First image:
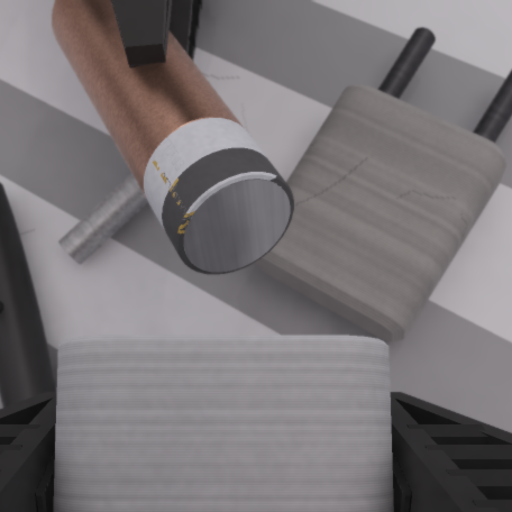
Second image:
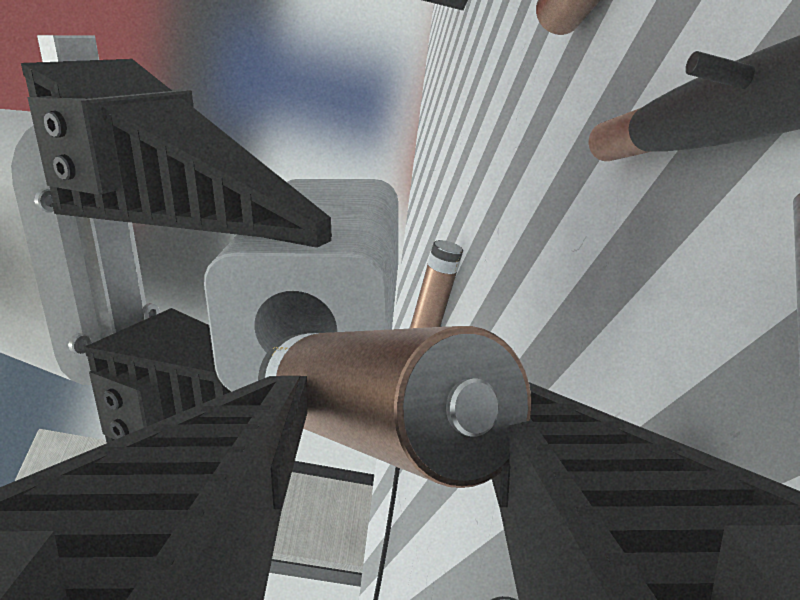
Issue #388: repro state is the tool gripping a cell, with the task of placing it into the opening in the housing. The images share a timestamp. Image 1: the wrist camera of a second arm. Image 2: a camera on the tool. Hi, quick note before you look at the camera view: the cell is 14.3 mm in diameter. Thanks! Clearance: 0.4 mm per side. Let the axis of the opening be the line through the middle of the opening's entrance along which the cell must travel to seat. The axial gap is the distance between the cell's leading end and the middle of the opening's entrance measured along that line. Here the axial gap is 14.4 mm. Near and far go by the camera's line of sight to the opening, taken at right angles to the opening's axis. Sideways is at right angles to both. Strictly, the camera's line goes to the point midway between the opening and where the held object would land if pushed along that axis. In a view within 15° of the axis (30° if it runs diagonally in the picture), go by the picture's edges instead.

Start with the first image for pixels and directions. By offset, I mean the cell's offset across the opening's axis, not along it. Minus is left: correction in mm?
-1.7 mm

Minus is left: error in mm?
1.7 mm

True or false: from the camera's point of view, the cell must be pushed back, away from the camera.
False

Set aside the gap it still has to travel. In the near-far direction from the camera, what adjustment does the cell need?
Move it nearer the camera.

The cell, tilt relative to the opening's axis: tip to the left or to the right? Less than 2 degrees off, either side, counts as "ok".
Right

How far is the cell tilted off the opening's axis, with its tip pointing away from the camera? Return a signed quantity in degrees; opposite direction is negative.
-30

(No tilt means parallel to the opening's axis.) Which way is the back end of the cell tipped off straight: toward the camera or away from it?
The back end is tipped away from the camera.
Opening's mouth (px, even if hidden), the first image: (221, 355)
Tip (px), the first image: (238, 228)
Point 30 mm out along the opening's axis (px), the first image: (222, 79)
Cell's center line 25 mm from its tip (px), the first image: (157, 106)
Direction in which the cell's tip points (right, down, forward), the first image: [0.41, 0.72, -0.56]
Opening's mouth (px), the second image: (295, 329)
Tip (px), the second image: (301, 378)
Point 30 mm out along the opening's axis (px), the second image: (255, 424)
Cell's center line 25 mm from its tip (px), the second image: (361, 388)
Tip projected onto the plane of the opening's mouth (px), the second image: (315, 338)
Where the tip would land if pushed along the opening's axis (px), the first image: (238, 359)
